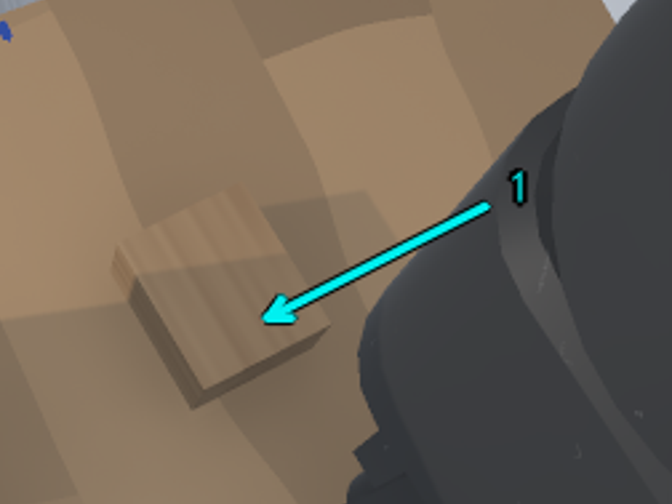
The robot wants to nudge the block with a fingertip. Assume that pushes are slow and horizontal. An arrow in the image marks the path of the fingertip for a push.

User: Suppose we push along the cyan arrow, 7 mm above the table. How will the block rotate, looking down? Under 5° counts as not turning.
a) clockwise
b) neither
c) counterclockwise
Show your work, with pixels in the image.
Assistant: The push goes from (485, 206) to (267, 318).
In the image, it goes mostly left.
The center of mass is at (216, 296).
The push's line passes below the center of mass.
Pushing left, below the center of mass, turns it clockwise.
Answer: a
